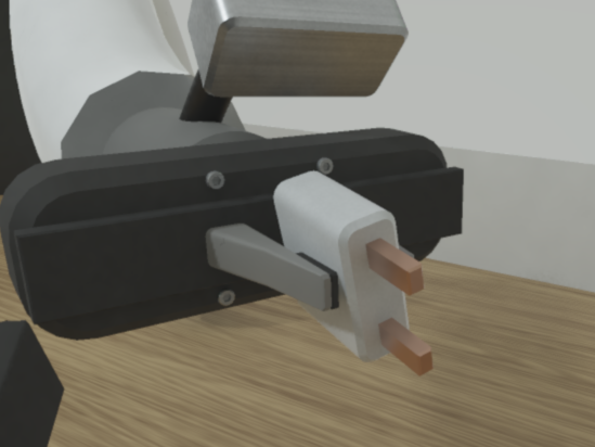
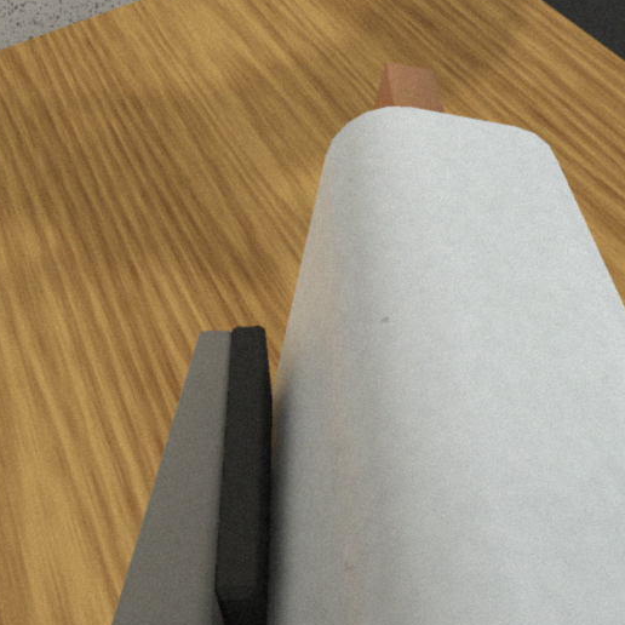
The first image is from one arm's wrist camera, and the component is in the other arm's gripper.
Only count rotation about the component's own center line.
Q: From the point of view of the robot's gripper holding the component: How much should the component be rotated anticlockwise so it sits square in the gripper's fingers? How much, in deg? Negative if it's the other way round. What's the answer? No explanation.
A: 12
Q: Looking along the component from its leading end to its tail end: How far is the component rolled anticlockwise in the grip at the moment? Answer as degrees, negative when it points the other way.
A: 12
